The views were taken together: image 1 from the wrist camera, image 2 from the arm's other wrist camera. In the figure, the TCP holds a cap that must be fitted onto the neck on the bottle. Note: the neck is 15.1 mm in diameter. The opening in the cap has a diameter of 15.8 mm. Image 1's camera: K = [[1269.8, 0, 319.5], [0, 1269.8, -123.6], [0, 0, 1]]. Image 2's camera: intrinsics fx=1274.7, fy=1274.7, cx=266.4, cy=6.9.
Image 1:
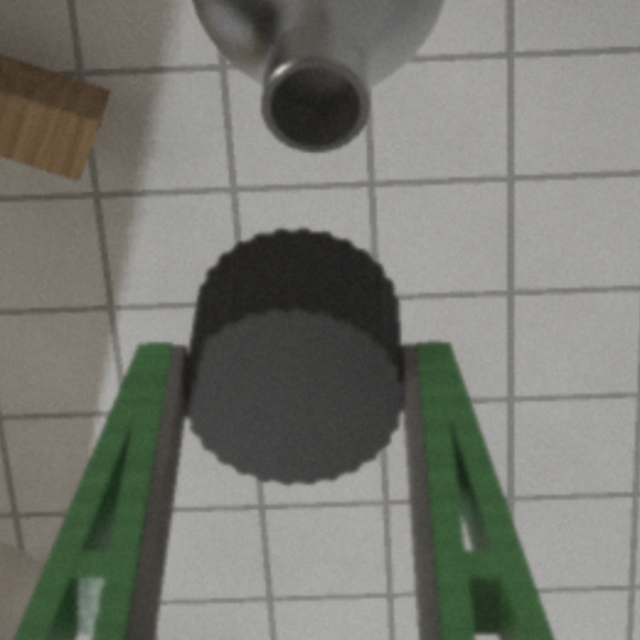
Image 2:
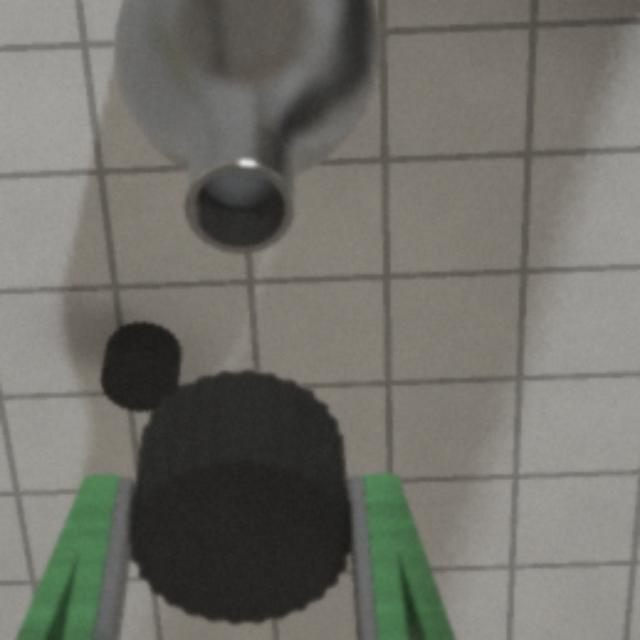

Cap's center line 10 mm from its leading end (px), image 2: (241, 525)
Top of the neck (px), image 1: (315, 107)
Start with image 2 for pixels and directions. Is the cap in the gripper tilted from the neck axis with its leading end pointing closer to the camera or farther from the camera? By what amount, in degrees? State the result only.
Farther, 1°
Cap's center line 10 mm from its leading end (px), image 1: (293, 381)
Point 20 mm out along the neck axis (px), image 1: (313, 191)
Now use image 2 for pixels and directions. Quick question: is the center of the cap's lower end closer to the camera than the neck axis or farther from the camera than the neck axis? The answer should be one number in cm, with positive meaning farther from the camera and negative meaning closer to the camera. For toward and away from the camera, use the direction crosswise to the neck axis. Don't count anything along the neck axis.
0.08
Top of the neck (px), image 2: (239, 209)
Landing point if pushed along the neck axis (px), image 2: (249, 214)
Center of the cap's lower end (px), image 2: (241, 450)
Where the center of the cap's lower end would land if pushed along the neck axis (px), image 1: (305, 101)
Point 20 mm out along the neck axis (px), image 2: (235, 302)
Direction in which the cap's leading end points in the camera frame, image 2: [-0.01, -0.41, 0.91]
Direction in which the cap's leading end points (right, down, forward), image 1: [0.02, -0.35, 0.93]
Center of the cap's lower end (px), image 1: (297, 312)
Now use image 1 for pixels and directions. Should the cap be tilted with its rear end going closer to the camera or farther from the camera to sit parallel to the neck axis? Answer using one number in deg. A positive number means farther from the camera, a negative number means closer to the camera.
-1
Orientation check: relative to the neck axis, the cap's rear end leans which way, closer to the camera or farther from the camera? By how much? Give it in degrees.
Farther, 1°
